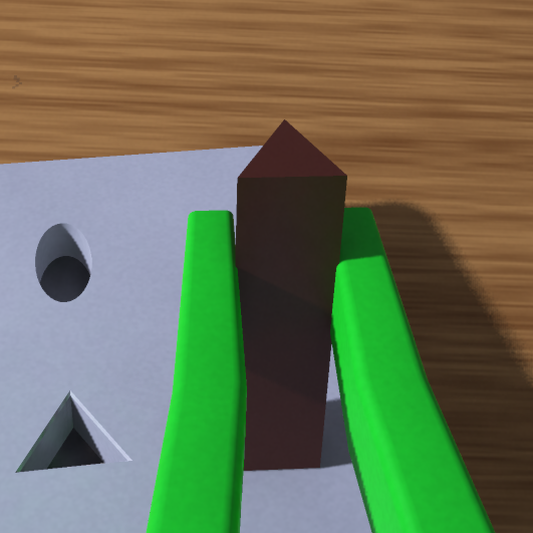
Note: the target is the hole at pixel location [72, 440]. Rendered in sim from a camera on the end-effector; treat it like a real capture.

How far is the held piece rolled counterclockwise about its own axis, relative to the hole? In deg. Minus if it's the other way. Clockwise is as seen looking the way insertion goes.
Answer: -5
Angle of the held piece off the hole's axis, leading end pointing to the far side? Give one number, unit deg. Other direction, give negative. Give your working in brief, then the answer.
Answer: If it were straight, the held piece would be seen about 39° from end-on
It's seen about 39° from end-on
Its back end leans 39 - 39 = 0°
Answer: 0
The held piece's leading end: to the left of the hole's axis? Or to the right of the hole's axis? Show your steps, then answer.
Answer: Leading end at (273, 448), hole at (72, 440)
Gap along the axis ≈ 0.2 mm
Pushed straight in, it lands at (273, 449)
Its miss has a component of 200.4 px right
Scale that way ≈ 8.5 px/mm
Offset = 200.4 / 8.5 = 23.6 mm
Answer: Right
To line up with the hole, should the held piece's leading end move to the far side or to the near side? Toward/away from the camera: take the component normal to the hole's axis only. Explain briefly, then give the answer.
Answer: Leading end at (273, 448), hole at (72, 440)
Gap along the axis ≈ 0.2 mm
Pushed straight in, it lands at (273, 449)
Its miss has a component of 16.6 px to the near side
Scale that way ≈ 6.77 px/mm
Offset = 16.6 / 6.77 = 2.5 mm
Answer: Far side
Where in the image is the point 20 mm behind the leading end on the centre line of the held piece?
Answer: (279, 330)
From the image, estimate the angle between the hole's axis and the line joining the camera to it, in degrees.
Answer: 39°
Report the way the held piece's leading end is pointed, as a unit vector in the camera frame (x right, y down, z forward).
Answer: [-0.03, 0.78, 0.63]
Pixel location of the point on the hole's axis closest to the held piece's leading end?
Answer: (72, 439)
